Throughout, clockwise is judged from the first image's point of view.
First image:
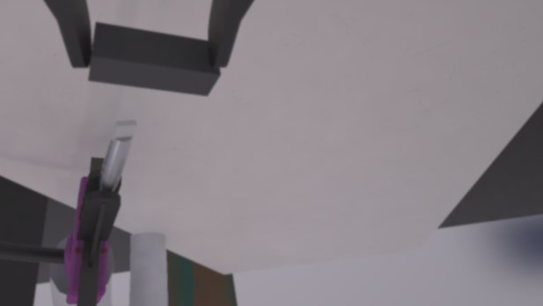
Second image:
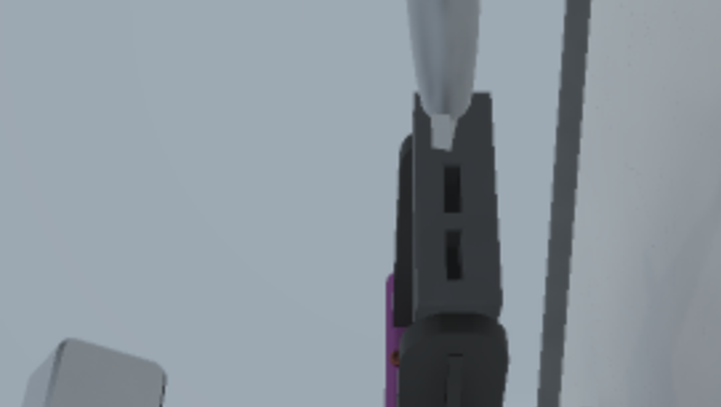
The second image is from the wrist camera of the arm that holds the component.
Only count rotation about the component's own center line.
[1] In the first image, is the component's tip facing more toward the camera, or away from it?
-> toward
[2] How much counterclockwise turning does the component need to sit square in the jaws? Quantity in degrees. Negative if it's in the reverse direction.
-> -12
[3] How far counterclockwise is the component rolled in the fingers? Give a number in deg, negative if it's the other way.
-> 12
